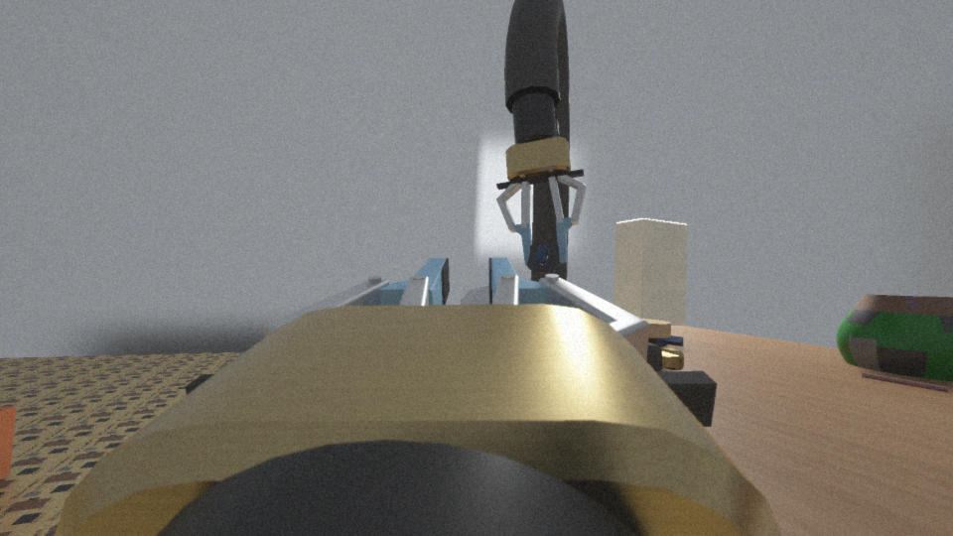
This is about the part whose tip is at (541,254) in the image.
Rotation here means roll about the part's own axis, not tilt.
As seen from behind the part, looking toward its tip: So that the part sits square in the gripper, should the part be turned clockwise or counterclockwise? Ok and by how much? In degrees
Clockwise, 17 degrees

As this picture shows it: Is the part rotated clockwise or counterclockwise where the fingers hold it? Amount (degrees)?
Clockwise, 17 degrees

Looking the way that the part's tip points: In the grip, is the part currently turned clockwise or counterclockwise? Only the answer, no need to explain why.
Counterclockwise
